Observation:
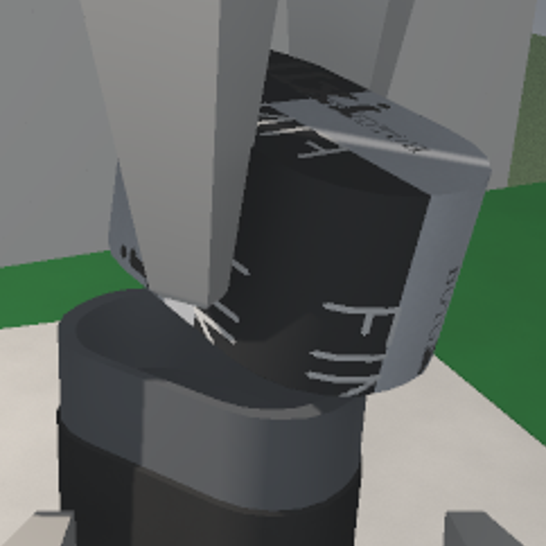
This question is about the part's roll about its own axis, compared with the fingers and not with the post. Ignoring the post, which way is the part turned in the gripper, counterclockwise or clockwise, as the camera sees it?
It's turned clockwise in the gripper.
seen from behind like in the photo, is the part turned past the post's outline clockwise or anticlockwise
clockwise
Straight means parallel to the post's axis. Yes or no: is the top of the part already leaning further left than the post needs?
no
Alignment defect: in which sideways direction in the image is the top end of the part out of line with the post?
Right
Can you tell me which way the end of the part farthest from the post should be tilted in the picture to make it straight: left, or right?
Left
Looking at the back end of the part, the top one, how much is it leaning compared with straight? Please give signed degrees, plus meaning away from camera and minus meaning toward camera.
-5°
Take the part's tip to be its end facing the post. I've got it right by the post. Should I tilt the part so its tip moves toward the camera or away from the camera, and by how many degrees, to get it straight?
Tip toward the camera, 5°
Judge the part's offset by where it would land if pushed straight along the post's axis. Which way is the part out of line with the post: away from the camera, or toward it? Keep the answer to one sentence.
It is out of line toward the camera.
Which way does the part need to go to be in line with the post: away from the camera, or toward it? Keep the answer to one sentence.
It needs to go away from the camera.
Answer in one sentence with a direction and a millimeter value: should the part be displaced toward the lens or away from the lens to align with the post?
It should be displaced 3.0 mm away from the lens.
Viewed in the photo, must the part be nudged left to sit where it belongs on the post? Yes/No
Yes
